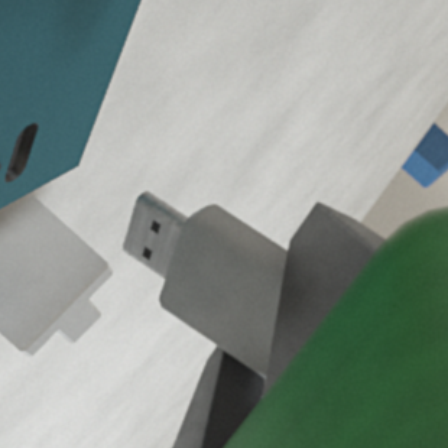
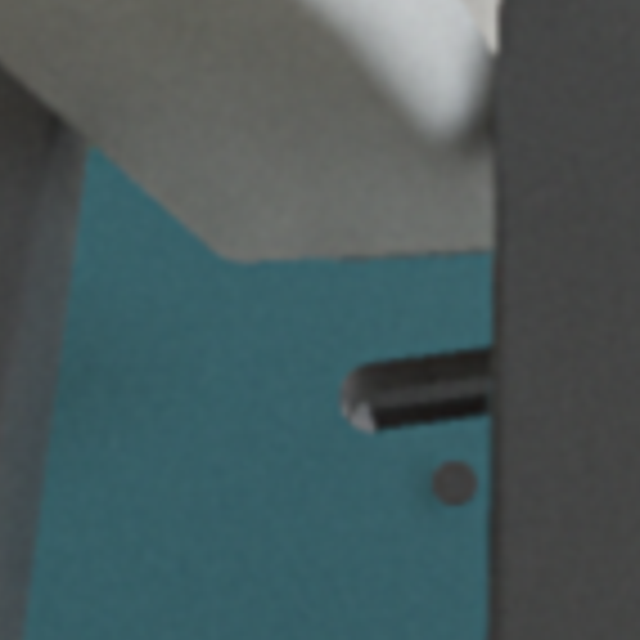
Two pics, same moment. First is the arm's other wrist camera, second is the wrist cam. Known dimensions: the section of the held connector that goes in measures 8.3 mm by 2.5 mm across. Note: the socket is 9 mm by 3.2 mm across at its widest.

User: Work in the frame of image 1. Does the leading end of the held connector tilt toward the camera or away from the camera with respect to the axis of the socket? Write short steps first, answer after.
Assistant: If it were straight, the held connector would be seen about 73° from end-on
It's seen about 67° from end-on
Its back end leans 73 - 67 = 6° toward the camera, so its leading end points away from the camera
=> Away

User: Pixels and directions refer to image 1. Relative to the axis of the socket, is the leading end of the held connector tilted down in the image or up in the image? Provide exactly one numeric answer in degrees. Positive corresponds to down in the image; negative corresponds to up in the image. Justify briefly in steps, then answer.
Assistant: Leading end at (134, 220)
10 mm back along its center line: (206, 268)
If it were straight, that would be at (200, 280)
The difference has a component of 12.6 px up in the image
At about 9.13 px/mm, that's 12.6 / 9.13 = 1.4 mm
Its back end leans asin(1.4 / 10) = 8° that way, so its leading end points down in the image
=> 8

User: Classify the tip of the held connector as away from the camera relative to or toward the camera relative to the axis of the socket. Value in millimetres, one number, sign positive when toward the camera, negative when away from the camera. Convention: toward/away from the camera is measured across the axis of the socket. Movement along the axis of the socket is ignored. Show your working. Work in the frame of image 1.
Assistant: Image 1: leading end at (134, 220), socket at (21, 153)
Image 2: leading end at (415, 230), socket at (441, 387)
Let g be the gap along the axis, d the offset away from image 1's camera, and s the offset downward in image 1
s ≈ -2.8 mm
In image 1 it looks 13.2 mm out along the axis: 0.92 g + 0.39 d = 13.2
In image 2 it looks -0.1 mm across the axis (right is positive): 0.76 d + 0.65 s = -0.1
Solving: g = 13.4 mm, d = 2.3 mm
=> -2.3

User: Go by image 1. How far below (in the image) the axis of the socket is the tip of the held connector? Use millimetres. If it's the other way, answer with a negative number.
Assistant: -2.8

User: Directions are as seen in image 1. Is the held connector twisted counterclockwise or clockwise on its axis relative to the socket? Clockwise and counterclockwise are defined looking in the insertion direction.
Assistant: Clockwise
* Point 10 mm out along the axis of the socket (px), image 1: (89, 214)
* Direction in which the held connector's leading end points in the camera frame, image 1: [-0.83, -0.55, 0.15]
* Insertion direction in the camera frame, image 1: [-0.74, -0.67, 0.03]
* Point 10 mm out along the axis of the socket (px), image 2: (433, 334)
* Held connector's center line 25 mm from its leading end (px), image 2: (243, 33)
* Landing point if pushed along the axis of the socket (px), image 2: (427, 310)
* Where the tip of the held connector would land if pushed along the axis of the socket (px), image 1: (45, 140)
